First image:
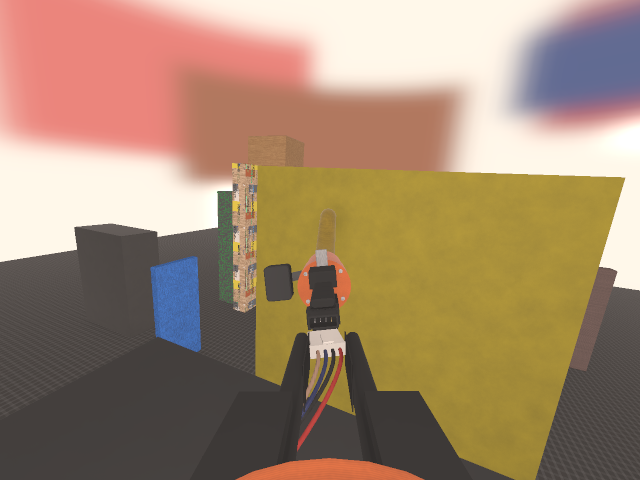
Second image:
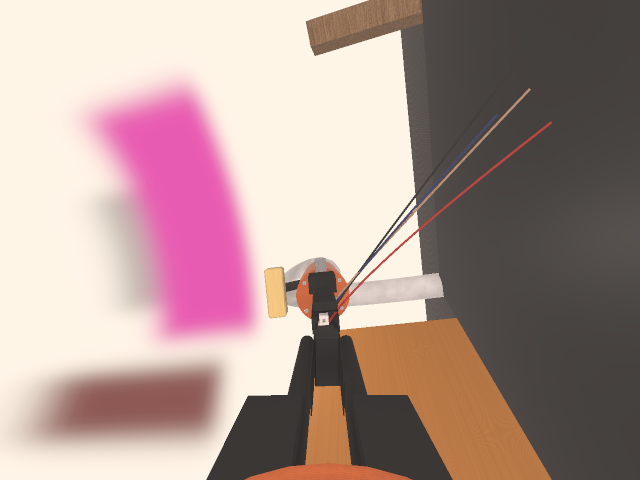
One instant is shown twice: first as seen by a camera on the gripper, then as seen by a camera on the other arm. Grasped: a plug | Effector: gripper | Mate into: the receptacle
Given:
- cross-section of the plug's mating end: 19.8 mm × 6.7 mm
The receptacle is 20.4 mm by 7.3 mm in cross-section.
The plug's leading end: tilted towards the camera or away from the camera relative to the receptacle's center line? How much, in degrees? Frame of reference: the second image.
Towards, 9°
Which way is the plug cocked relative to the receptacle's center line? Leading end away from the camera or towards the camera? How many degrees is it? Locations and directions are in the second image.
Towards, 9°
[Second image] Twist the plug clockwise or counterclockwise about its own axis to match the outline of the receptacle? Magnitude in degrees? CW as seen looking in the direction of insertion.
Counterclockwise, 2°
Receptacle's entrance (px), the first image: [323, 322]
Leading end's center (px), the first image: [322, 335]
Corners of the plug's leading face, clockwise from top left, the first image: [307, 331], [337, 328], [337, 338], [307, 341]
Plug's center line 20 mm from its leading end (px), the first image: [328, 348]
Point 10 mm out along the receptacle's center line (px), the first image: [322, 326]
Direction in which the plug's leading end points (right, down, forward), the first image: [-0.14, 0.00, 0.99]
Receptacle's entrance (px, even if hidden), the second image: [325, 343]
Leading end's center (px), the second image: [324, 329]
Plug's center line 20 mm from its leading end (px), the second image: [324, 324]
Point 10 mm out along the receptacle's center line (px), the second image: [325, 337]
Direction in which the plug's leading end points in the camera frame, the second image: [0.00, -0.16, -0.99]
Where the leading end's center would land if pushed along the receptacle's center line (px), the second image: [325, 343]
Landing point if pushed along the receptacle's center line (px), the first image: [323, 322]
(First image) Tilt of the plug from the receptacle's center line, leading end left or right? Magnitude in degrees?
Left, 9°
